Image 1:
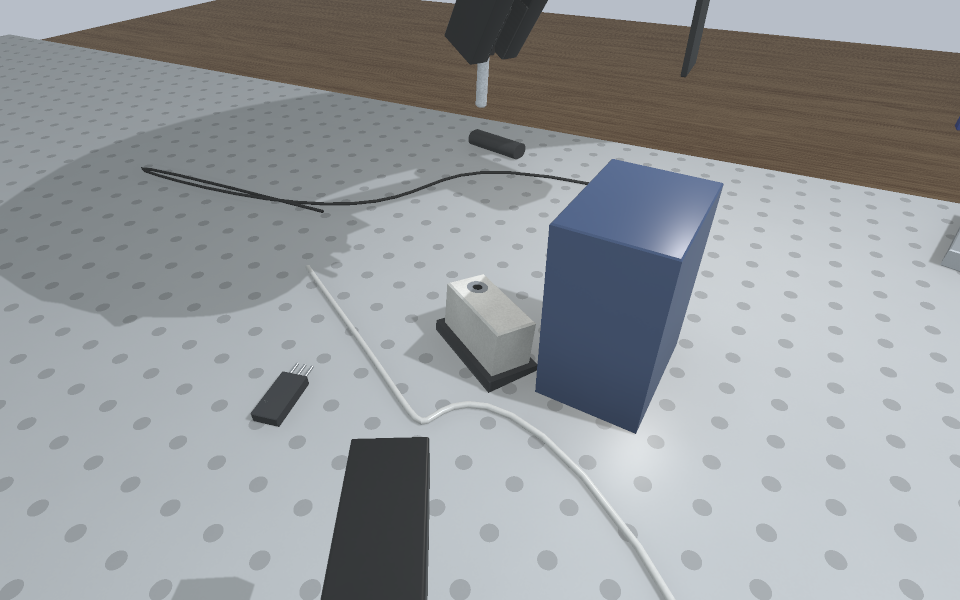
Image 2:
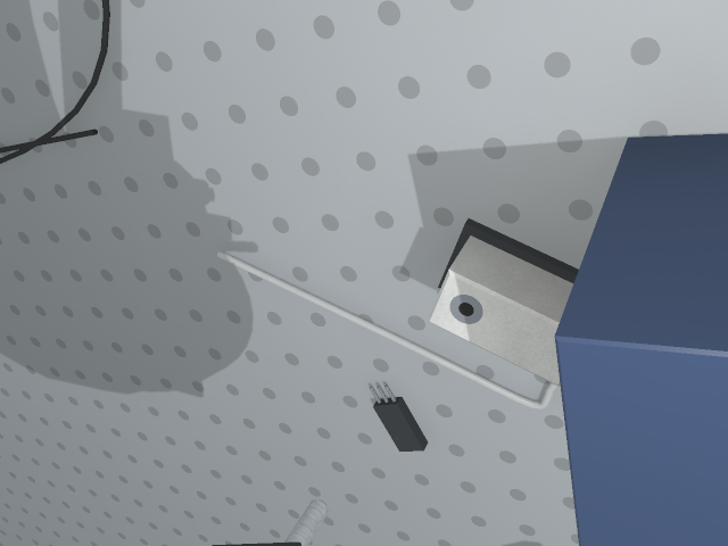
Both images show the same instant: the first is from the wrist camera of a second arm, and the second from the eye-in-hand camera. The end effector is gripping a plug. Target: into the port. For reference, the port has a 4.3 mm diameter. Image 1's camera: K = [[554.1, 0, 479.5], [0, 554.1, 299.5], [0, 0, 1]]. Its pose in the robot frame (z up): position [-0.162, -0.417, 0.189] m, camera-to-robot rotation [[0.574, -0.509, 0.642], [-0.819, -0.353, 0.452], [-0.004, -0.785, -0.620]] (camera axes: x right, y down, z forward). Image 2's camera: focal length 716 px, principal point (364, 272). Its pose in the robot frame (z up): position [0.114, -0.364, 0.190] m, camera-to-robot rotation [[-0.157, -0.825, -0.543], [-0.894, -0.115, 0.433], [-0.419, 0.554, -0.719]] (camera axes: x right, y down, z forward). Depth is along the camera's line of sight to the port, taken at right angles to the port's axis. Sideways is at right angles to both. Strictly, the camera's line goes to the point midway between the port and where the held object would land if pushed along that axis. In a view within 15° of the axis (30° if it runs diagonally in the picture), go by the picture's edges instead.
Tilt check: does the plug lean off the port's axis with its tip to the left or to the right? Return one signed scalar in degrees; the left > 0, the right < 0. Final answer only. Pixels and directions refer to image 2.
-1.4

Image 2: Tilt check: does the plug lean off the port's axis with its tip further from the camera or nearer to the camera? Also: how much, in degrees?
1.4° nearer

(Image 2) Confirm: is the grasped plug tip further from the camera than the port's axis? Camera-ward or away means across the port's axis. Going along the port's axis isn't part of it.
yes
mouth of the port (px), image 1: (477, 287)
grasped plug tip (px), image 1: (480, 106)
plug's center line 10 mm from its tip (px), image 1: (482, 77)
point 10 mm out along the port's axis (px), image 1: (479, 267)
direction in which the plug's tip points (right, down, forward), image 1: [-0.06, 0.82, 0.57]
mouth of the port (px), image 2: (466, 309)
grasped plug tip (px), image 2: (320, 505)
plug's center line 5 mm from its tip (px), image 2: (308, 524)
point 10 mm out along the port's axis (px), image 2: (455, 328)
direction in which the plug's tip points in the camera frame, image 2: [0.42, -0.48, 0.77]
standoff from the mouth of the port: 76 mm
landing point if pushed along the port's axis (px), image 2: (442, 304)
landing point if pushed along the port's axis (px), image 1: (465, 280)

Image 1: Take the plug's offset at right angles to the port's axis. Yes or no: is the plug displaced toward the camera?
No

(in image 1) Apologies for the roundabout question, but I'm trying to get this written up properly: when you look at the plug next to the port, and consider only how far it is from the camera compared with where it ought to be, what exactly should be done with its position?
Move it closer to the camera
